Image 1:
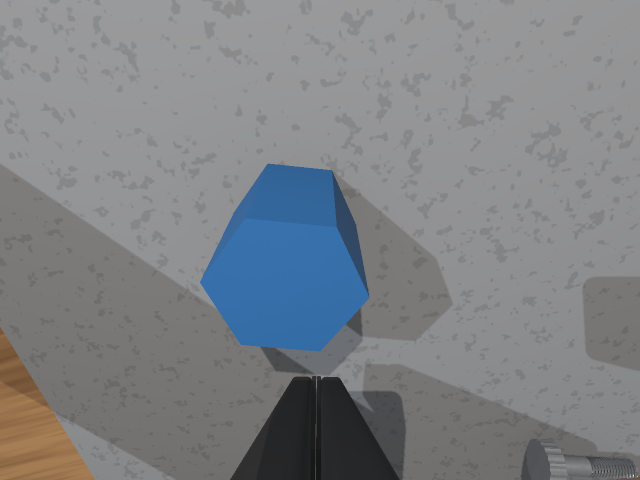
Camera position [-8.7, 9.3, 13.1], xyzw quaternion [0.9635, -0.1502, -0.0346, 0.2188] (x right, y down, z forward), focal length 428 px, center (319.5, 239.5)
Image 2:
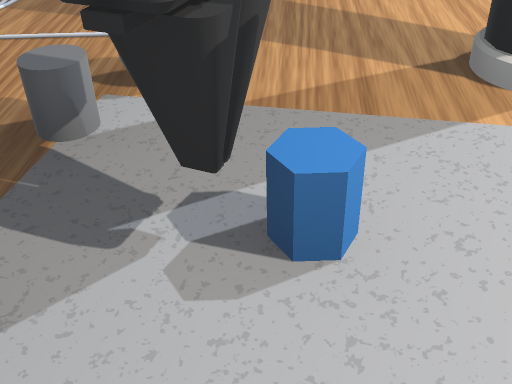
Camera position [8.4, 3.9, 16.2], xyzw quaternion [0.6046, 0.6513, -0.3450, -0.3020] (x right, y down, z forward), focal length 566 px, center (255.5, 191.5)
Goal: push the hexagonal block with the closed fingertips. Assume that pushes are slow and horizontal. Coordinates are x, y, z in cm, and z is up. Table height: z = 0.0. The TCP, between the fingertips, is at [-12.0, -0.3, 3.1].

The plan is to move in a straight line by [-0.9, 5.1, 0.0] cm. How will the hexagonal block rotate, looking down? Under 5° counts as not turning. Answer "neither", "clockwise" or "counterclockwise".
clockwise

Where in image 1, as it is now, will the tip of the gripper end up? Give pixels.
[223, 266]

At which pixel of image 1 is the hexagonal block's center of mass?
[291, 248]
